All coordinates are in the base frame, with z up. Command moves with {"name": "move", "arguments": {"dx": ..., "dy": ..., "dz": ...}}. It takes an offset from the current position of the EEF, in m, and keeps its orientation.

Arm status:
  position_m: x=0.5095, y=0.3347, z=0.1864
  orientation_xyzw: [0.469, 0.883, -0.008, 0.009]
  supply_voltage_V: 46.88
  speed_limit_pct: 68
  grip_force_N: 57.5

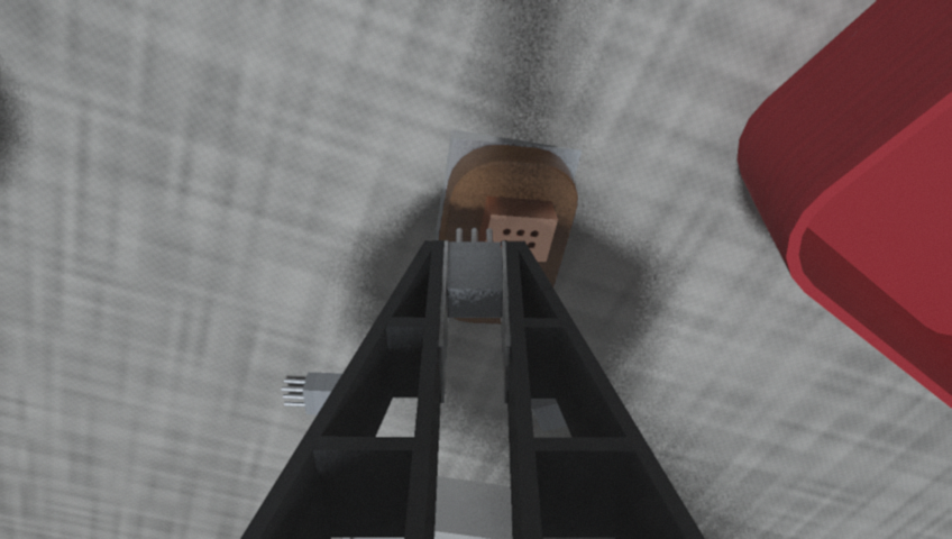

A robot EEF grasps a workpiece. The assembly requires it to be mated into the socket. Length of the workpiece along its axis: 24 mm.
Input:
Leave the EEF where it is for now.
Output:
{"name": "move", "arguments": {"dx": 0.0000, "dy": 0.0000, "dz": 0.0000}}
